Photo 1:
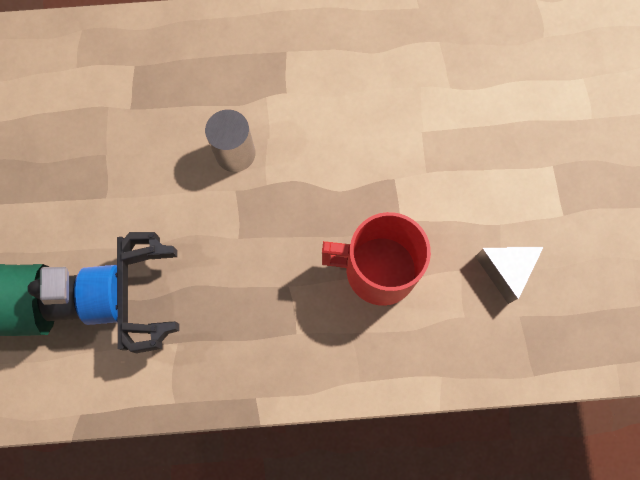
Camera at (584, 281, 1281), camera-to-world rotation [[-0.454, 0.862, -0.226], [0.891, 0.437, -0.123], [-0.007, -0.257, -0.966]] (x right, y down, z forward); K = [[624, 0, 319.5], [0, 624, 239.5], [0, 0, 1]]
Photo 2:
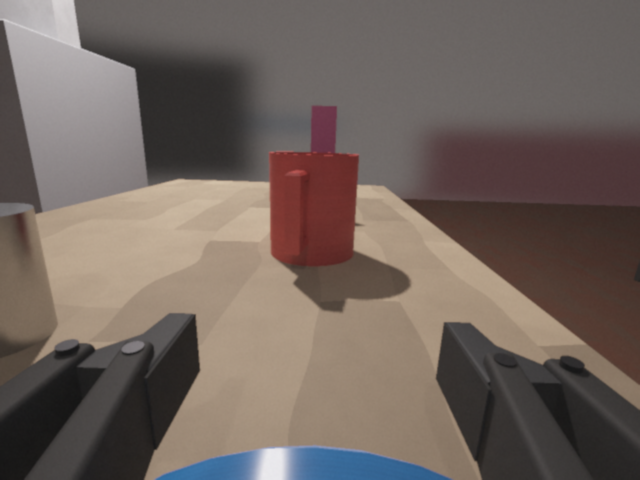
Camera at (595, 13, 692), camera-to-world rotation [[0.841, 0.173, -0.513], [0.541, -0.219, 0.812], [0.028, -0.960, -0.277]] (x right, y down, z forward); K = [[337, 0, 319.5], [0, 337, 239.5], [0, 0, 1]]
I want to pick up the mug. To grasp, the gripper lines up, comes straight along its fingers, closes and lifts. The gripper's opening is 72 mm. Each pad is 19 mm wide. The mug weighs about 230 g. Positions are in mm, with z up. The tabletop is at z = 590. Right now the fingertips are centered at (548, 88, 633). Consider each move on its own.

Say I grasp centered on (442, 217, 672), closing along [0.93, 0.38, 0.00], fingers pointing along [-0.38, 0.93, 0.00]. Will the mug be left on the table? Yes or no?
No

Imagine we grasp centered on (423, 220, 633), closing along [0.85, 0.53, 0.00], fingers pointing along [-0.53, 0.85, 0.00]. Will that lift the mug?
Yes

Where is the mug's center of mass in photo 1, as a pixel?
(379, 262)

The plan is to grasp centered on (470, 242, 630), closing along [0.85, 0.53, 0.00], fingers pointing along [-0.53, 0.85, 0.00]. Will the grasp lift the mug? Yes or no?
No

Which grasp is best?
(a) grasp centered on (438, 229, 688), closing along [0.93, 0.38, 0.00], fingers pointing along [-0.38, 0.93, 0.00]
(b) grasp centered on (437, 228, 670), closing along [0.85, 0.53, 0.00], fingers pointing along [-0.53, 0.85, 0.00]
(b)

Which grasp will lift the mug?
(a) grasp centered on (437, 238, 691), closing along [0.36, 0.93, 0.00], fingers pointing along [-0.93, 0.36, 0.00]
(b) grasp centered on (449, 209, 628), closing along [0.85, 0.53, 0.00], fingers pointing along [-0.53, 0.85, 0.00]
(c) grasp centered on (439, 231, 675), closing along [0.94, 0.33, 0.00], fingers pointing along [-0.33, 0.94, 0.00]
(c)

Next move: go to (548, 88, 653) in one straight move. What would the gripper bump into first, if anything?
Nothing
